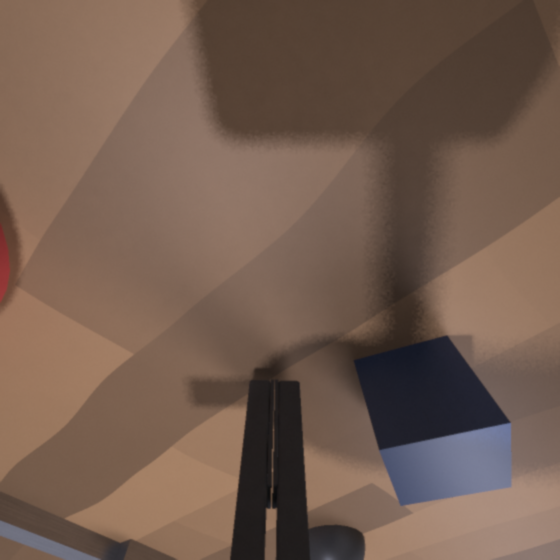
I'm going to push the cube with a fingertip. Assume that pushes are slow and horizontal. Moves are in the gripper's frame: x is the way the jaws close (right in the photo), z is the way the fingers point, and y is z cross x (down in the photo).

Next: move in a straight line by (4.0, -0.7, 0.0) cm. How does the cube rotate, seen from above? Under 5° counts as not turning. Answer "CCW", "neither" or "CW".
CW

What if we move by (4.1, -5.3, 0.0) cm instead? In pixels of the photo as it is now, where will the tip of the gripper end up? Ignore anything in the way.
(414, 281)

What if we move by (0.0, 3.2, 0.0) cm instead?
(273, 436)
